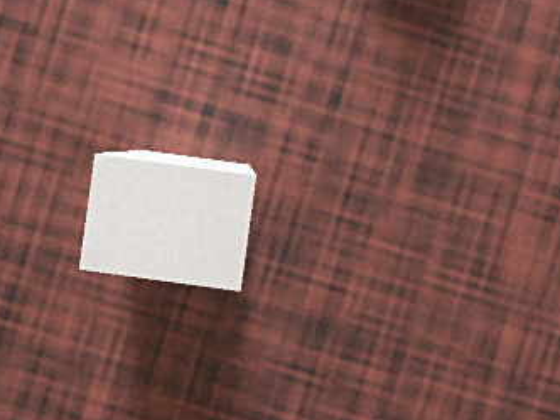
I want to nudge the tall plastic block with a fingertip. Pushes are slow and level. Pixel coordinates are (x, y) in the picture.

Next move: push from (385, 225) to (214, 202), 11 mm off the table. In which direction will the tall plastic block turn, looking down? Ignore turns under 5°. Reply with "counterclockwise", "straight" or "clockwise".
straight
